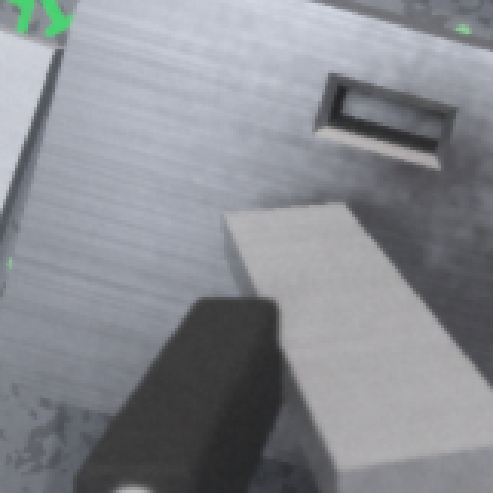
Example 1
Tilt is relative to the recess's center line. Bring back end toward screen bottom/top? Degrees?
Toward screen top, 6°
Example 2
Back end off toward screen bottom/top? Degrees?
Toward screen bottom, 6°
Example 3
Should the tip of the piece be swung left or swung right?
It should be swung right.
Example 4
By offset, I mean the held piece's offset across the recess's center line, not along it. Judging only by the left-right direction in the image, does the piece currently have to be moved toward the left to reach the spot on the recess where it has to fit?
No
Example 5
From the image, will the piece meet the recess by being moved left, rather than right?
No
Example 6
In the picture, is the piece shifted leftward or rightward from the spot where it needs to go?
It's shifted leftward.
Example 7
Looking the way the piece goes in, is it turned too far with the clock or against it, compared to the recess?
Against it
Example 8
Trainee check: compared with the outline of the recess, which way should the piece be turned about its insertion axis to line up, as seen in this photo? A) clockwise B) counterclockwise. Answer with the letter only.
A
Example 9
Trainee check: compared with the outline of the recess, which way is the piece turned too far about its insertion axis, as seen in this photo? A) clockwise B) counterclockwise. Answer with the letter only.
B
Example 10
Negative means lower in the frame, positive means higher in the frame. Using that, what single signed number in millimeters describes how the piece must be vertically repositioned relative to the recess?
+12.1 mm
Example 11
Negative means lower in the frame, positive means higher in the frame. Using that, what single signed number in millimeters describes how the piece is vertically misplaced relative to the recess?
-12.1 mm
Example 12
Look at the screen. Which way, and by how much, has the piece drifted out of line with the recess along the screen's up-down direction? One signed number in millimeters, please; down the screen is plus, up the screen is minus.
+12.1 mm
